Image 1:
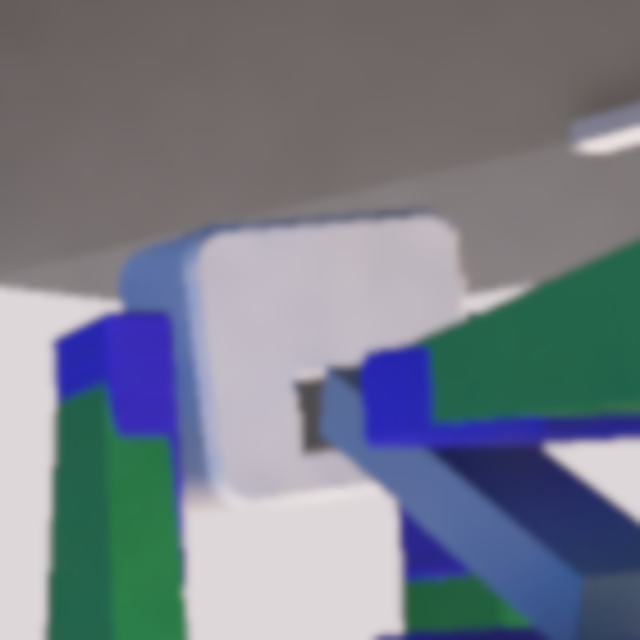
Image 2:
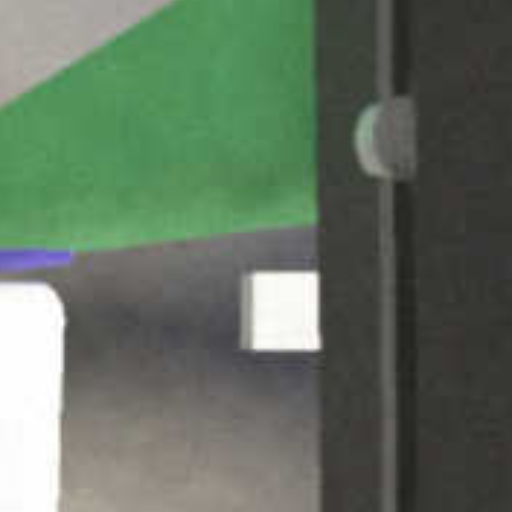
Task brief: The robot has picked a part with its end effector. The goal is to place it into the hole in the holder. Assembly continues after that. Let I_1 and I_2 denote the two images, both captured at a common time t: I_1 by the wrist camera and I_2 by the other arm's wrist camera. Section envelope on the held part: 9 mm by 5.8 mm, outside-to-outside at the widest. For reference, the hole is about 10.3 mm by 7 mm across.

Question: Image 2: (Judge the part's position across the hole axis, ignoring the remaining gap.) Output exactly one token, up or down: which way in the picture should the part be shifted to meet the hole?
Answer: down
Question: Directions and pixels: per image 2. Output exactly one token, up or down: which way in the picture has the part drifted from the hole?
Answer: up
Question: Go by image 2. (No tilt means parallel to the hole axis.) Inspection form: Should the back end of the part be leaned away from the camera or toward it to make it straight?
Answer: The back end should be leaned 22° away from the camera.
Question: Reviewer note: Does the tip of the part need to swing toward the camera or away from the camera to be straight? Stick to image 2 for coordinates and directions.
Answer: The tip needs to swing 22° toward the camera.
